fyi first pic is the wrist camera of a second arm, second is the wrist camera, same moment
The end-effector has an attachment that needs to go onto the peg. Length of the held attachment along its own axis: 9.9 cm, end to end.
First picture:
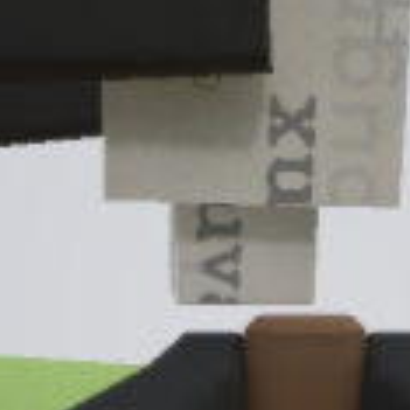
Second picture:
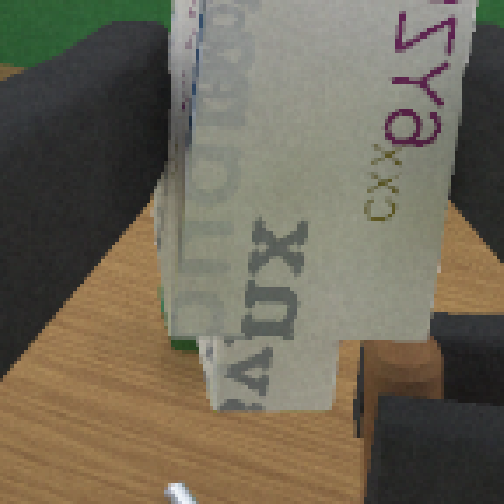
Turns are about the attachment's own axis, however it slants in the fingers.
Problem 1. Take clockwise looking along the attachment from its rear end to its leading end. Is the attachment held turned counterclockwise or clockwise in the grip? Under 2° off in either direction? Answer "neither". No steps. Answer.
Counterclockwise

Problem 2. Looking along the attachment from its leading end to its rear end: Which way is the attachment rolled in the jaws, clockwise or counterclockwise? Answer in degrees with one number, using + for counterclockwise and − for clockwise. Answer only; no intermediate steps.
-12
